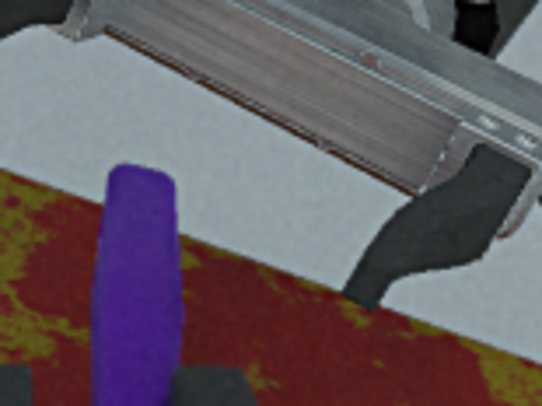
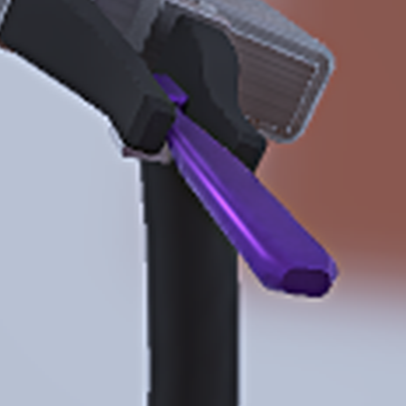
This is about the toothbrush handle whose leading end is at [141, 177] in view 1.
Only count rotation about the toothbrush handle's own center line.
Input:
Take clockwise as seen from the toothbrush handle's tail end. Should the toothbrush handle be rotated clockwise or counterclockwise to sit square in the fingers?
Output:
Counterclockwise
